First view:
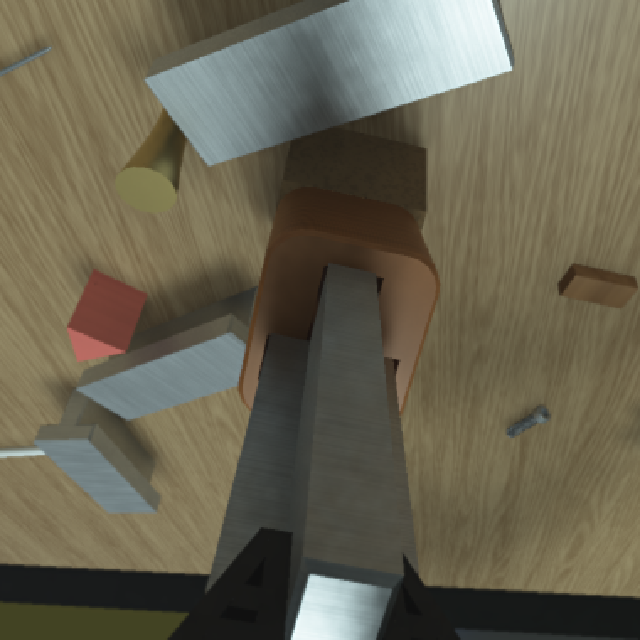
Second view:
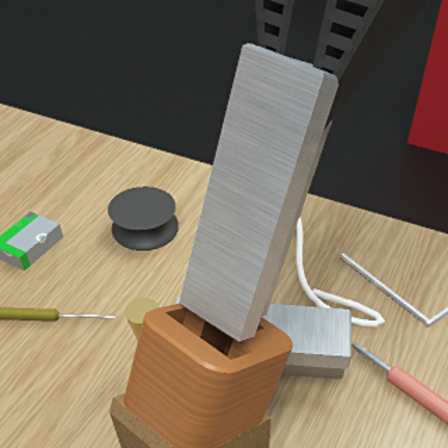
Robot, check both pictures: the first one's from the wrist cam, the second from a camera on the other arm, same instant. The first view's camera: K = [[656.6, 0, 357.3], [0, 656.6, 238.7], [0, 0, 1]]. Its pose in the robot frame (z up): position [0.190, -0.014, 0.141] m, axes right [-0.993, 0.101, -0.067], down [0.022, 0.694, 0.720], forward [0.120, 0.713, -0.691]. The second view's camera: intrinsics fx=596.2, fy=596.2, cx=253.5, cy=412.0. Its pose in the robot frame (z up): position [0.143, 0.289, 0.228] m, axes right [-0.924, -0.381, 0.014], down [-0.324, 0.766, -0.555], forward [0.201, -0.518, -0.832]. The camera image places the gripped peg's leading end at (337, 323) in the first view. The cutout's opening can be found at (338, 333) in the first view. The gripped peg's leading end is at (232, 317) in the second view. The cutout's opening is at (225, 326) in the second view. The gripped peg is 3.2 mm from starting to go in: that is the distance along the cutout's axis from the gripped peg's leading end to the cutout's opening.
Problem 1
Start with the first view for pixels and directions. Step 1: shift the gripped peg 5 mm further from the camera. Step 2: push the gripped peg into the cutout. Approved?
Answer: No. Tilt the gripped peg's back end 2° to the right, pivoting on its leading end. Then make that move, and guide it straight in.
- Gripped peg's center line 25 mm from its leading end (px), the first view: (335, 371)
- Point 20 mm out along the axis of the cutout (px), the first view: (339, 372)
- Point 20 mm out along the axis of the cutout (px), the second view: (239, 285)
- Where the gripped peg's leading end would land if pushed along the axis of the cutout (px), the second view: (230, 323)
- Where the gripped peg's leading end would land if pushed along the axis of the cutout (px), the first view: (337, 318)
